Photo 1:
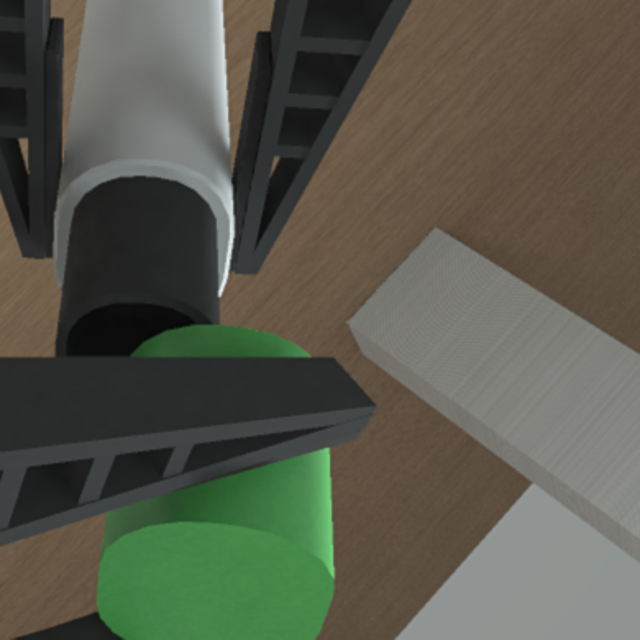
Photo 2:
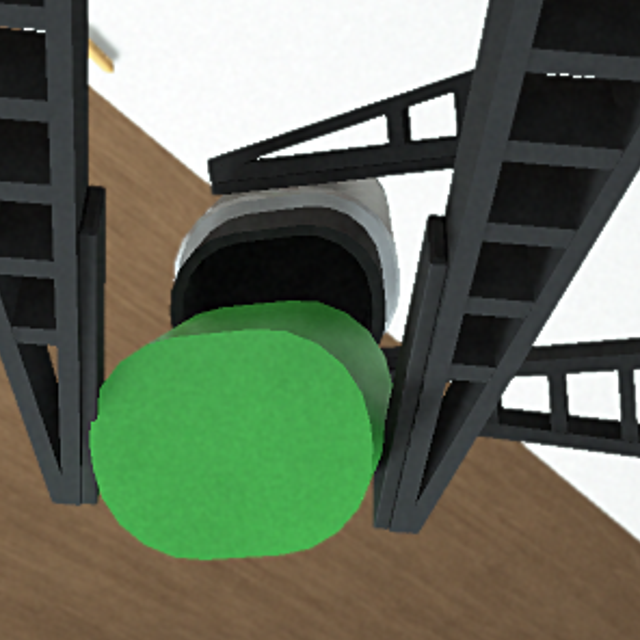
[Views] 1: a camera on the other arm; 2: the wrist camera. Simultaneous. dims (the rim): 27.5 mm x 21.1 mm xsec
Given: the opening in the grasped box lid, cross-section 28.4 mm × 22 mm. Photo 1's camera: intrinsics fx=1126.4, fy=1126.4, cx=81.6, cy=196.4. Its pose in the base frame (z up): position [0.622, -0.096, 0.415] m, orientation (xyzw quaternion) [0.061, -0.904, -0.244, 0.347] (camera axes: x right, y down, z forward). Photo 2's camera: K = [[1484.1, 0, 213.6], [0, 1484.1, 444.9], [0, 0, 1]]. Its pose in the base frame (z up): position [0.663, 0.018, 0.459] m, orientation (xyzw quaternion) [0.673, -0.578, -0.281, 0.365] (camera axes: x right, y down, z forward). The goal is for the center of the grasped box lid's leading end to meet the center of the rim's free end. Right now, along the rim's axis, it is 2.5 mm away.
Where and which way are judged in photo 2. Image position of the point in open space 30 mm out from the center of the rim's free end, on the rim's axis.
(262, 357)

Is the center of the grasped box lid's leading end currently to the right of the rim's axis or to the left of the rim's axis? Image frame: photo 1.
right

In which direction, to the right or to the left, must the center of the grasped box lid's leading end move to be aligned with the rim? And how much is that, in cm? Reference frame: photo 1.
left, 1.09 cm

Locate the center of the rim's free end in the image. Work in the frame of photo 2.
(277, 311)

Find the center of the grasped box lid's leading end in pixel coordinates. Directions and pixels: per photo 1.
(220, 404)

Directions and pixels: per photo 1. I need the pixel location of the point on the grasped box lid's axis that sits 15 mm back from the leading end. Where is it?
(215, 507)

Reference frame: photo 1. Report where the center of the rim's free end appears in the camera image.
(135, 371)

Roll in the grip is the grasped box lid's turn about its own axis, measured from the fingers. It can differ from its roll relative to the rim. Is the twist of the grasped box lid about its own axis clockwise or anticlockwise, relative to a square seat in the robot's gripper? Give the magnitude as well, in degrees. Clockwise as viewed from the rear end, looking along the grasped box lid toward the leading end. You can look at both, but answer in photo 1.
anticlockwise, 12.0 degrees

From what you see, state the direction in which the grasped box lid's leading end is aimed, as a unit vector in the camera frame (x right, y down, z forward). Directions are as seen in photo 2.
[0.20, -0.21, 0.96]

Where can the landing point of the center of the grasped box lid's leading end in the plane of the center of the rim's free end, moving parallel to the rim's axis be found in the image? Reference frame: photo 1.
(220, 390)

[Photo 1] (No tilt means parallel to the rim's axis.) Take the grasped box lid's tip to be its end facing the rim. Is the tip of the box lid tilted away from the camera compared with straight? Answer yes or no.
no

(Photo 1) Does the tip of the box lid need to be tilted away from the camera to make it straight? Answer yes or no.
yes

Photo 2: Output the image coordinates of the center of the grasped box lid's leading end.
(268, 402)

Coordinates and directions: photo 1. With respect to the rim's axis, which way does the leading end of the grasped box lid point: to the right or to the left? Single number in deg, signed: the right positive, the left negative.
+3.4

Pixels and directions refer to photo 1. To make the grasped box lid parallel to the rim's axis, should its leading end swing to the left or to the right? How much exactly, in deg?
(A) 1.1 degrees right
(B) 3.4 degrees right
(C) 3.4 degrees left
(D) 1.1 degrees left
C

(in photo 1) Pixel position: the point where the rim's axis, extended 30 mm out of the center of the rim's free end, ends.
(126, 573)

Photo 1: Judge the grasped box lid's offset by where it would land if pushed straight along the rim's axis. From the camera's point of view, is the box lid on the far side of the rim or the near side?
The far side

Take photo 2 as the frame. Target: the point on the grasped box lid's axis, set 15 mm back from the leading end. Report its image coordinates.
(247, 426)

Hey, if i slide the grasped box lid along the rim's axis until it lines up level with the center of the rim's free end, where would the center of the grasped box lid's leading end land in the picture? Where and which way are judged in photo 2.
(269, 398)

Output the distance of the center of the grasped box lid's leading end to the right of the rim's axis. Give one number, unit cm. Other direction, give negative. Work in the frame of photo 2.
-0.08

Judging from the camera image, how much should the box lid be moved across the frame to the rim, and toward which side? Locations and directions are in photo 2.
0.8 mm toward the right
